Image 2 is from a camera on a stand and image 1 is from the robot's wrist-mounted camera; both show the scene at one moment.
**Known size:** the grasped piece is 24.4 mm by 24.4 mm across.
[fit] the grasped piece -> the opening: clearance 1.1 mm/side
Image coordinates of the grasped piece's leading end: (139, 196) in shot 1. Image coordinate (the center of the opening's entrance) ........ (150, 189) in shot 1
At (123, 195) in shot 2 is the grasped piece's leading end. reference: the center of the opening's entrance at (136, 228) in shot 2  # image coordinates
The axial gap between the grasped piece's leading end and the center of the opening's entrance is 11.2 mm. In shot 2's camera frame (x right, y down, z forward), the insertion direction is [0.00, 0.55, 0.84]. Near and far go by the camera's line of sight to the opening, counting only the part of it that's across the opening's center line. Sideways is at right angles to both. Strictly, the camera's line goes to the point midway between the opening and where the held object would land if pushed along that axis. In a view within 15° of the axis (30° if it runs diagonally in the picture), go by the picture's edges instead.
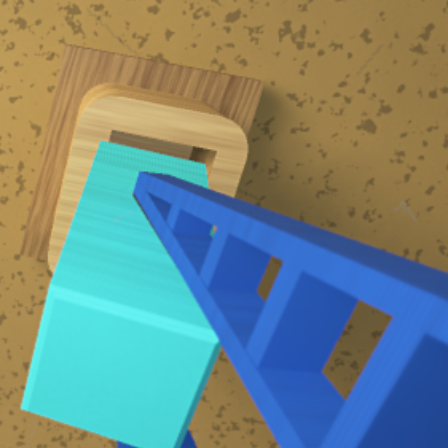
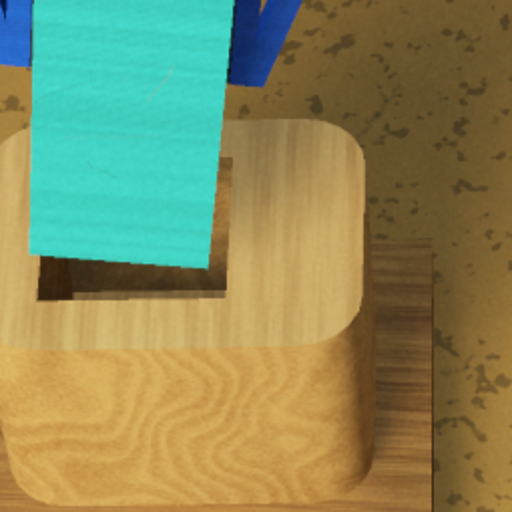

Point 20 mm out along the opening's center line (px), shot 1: (158, 211)
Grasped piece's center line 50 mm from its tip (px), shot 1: (123, 307)
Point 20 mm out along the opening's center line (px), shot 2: (120, 130)
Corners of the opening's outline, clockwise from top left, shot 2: (49, 160), (232, 157), (225, 298), (36, 301)
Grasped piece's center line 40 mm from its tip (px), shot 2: (133, 6)
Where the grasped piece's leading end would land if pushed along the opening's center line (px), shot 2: (131, 248)
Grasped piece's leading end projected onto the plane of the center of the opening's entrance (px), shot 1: (135, 184)
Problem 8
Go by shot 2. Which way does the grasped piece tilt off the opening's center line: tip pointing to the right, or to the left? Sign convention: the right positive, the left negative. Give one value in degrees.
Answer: -8
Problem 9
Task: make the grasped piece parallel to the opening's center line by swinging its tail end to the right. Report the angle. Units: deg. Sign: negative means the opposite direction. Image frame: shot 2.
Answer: -8
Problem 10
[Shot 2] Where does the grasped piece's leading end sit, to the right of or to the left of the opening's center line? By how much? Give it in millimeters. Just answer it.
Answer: Left, 1 mm
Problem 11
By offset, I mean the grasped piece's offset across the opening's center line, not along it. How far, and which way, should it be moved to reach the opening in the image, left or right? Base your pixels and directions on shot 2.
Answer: 1 mm right
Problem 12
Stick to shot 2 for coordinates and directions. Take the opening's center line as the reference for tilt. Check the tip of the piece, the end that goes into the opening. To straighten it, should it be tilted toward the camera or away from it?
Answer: Toward the camera
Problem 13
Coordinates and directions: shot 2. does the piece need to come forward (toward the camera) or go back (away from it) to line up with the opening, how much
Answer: back, 4 mm
